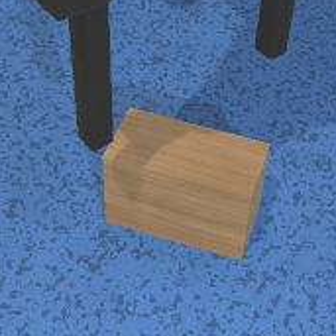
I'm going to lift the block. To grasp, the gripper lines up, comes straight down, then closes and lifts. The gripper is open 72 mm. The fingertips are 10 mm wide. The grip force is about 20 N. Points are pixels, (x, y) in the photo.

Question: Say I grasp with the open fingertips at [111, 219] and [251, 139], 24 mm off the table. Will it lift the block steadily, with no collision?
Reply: Yes
